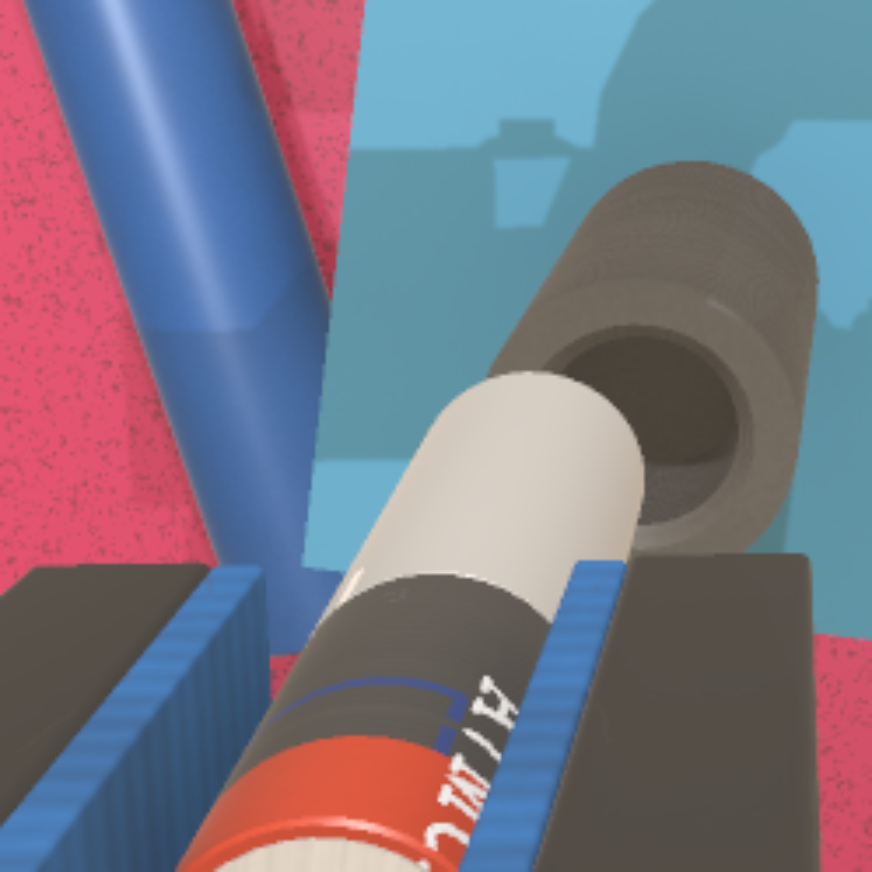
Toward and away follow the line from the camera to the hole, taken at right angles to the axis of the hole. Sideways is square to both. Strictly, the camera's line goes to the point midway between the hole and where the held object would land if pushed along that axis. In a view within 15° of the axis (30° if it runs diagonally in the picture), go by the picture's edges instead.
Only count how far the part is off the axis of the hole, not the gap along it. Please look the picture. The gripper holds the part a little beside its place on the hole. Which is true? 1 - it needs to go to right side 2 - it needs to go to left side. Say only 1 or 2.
1
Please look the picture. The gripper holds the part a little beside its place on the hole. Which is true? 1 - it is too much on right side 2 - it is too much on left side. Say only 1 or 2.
2
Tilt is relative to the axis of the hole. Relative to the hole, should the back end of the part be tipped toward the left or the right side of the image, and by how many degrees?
Toward the left side, 2 degrees
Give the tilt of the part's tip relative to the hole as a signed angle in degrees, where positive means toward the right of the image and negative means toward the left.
-2°
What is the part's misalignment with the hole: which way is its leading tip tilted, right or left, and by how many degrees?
Left, 2 degrees
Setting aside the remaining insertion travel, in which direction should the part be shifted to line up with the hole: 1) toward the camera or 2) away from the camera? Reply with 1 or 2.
2
